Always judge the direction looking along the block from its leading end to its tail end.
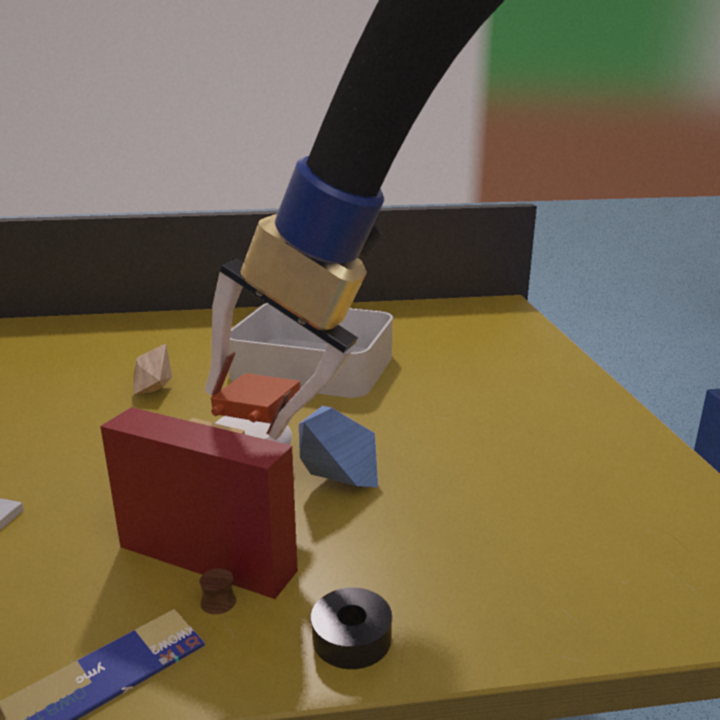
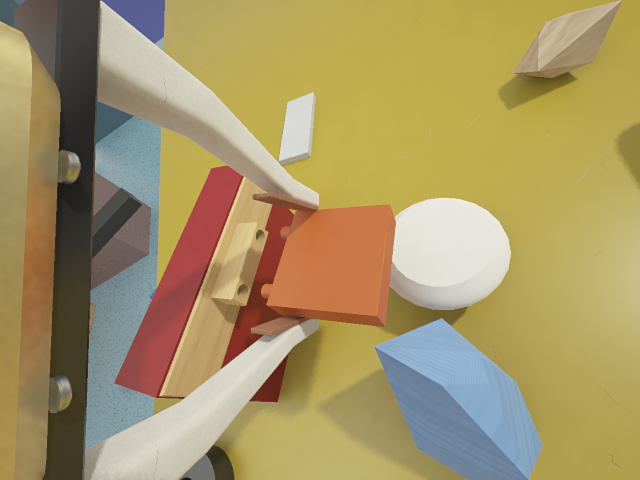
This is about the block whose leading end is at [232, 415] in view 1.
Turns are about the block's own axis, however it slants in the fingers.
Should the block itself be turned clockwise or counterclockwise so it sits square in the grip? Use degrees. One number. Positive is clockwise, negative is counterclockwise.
+28.8
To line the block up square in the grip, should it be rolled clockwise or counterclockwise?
clockwise
